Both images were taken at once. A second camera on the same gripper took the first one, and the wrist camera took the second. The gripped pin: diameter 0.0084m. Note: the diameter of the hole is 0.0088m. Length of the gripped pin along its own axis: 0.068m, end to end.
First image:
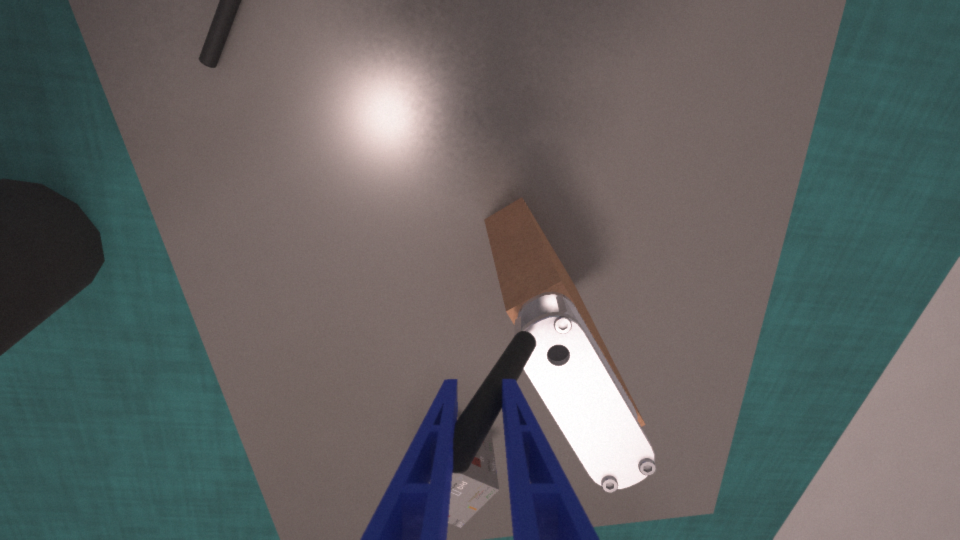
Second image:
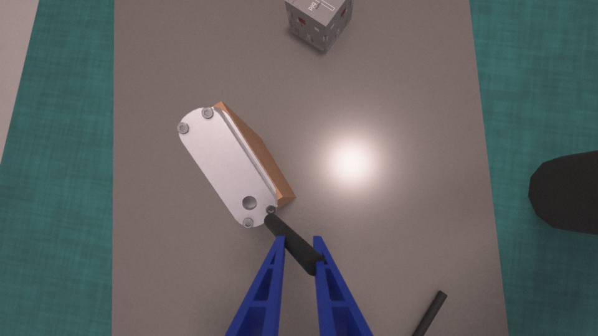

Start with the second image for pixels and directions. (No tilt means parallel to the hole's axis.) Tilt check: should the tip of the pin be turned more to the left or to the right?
right
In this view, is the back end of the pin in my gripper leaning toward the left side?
No
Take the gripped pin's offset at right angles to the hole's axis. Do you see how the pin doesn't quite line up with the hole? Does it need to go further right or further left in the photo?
It needs to go further left.
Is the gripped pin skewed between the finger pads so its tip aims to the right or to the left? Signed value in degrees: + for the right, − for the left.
-19
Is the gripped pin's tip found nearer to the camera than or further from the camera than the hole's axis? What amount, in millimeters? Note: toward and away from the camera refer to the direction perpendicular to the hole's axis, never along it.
Further, 6.2 mm
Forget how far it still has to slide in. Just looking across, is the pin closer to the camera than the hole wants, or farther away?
farther away
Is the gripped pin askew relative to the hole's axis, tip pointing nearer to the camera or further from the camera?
Further
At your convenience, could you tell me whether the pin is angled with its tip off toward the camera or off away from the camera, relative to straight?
Away
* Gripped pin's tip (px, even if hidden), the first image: (525, 341)
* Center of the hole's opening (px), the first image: (558, 355)
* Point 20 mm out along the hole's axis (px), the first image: (562, 378)
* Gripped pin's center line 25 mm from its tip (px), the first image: (505, 373)
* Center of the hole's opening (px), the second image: (249, 203)
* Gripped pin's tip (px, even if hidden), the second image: (270, 220)
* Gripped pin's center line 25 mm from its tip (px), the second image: (283, 232)
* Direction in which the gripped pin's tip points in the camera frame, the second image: [-0.33, -0.09, 0.94]
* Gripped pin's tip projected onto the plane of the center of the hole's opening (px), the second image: (270, 215)
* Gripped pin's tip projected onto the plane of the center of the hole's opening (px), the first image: (525, 333)
